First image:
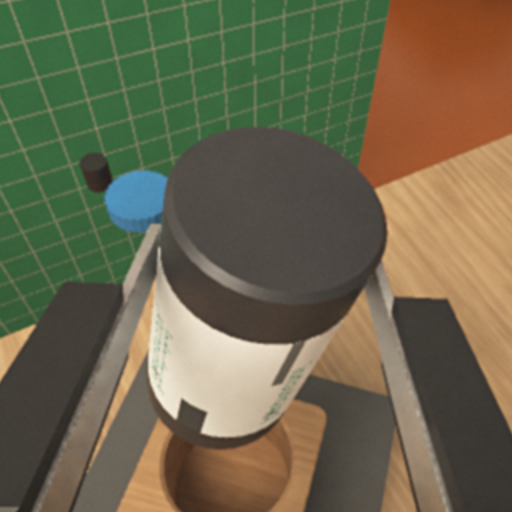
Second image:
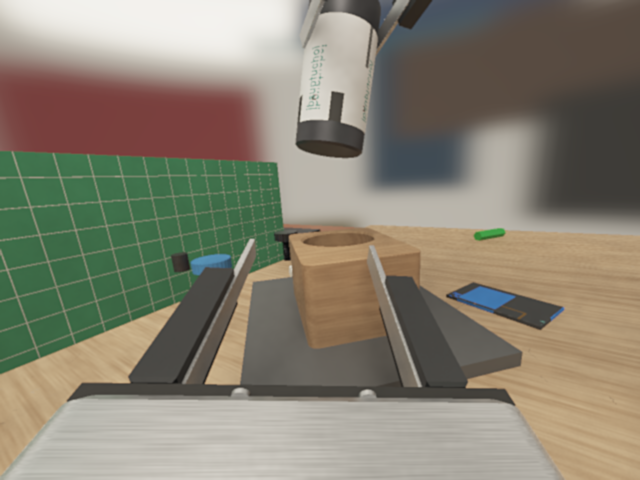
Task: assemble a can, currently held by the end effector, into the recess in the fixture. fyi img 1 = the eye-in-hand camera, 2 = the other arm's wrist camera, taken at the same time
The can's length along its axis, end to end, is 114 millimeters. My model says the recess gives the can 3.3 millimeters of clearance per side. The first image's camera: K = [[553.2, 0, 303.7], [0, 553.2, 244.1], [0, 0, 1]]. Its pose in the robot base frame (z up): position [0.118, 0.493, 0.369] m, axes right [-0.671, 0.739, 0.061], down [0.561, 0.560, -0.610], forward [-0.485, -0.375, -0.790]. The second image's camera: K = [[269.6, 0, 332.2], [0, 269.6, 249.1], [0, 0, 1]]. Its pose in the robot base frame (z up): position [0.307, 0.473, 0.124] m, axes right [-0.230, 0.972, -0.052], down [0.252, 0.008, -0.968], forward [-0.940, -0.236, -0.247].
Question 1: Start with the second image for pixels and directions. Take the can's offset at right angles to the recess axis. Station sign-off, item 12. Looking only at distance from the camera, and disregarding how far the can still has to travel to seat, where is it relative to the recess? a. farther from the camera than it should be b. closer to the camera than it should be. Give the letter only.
a
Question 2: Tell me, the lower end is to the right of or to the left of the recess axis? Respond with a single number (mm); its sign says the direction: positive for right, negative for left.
-5
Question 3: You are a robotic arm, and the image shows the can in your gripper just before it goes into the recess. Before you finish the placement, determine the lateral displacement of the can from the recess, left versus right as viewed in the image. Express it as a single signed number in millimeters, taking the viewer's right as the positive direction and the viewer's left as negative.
-5 mm
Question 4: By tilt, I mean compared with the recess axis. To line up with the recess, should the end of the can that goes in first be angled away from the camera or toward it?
away
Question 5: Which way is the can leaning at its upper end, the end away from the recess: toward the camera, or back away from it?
Back away from it
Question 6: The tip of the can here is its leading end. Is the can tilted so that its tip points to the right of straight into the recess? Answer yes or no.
no
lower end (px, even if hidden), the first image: (220, 378)
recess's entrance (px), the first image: (228, 458)
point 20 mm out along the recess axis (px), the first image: (226, 445)
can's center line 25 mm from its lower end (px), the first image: (230, 351)
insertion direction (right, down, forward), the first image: [-0.06, 0.61, 0.79]
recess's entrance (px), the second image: (338, 237)
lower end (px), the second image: (328, 151)
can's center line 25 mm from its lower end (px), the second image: (332, 121)
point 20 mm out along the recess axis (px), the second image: (337, 216)
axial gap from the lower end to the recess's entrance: 77 mm
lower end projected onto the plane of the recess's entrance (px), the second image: (333, 236)
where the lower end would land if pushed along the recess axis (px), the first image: (229, 439)
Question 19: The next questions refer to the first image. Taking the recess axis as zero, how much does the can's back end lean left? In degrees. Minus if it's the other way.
-11
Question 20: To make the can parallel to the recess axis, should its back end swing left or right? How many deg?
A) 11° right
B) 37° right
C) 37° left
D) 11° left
D
